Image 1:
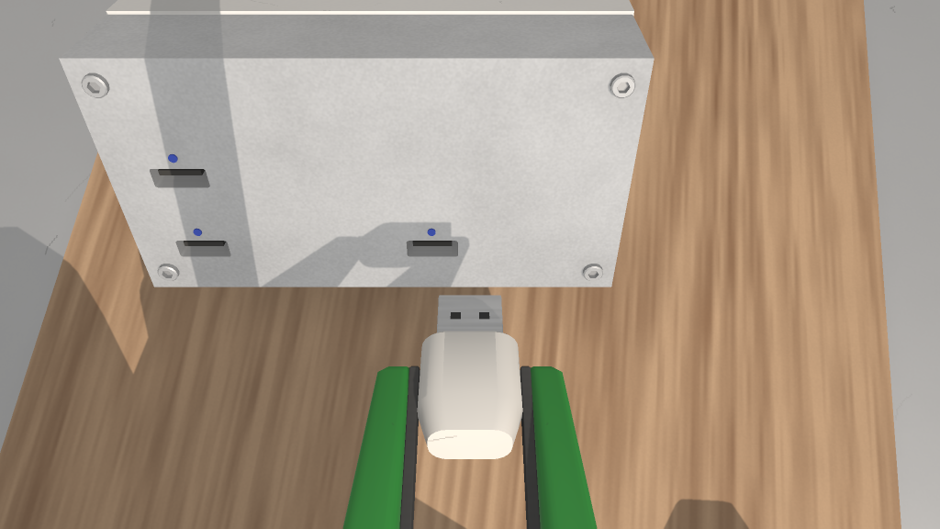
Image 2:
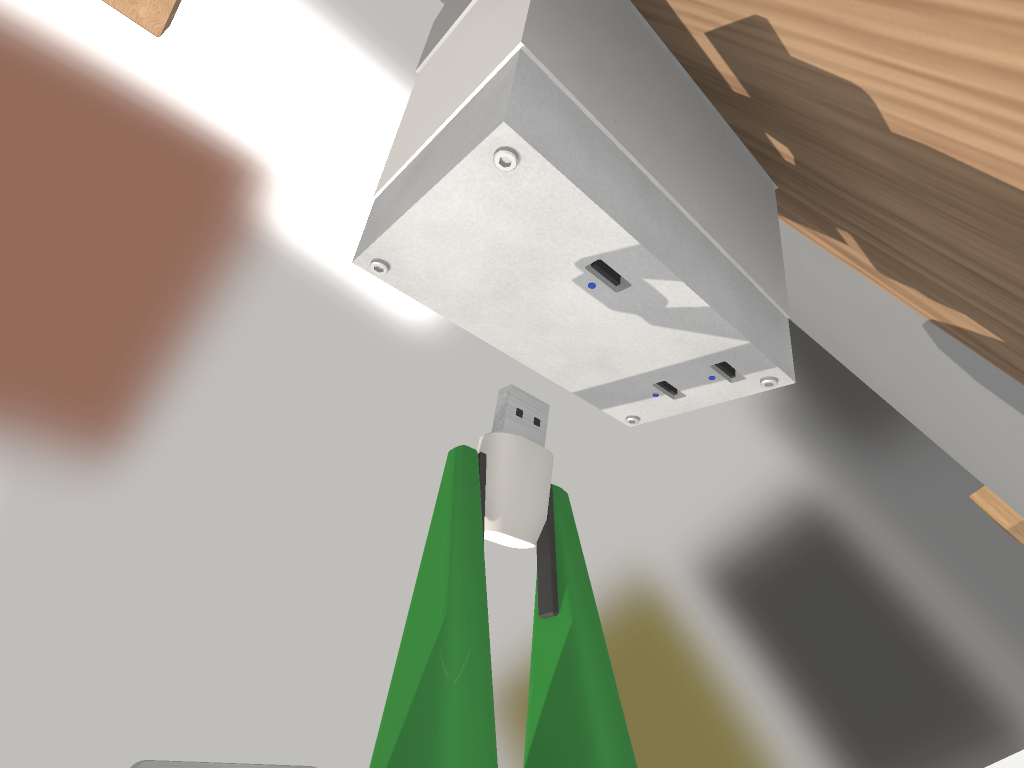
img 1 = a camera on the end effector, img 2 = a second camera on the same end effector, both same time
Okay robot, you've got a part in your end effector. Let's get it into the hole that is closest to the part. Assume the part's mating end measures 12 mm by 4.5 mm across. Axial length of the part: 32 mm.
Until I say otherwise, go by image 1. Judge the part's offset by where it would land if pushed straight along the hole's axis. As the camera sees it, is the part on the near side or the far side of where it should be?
the near side

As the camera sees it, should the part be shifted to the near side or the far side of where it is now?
the far side

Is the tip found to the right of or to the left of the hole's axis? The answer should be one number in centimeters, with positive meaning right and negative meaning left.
0.85

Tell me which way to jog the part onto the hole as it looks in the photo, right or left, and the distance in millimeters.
Left, 8.5 millimeters

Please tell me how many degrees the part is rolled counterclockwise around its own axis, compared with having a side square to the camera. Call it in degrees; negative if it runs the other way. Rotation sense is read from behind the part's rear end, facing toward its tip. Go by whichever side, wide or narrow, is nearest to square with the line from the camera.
0

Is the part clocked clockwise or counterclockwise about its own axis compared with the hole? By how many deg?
0°

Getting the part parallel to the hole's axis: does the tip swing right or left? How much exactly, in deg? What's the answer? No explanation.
0°
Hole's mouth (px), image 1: (432, 248)
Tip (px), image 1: (470, 302)
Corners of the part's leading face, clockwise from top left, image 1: (438, 294), (501, 294), (500, 311), (439, 311)
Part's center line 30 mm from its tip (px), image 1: (470, 433)
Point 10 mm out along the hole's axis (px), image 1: (430, 276)
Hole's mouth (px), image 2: (608, 276)
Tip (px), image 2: (524, 397)
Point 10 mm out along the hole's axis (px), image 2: (606, 309)
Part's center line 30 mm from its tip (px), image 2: (505, 529)
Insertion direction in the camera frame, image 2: [0.14, -0.87, 0.47]
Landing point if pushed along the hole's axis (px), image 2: (541, 280)
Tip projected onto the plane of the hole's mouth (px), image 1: (470, 201)
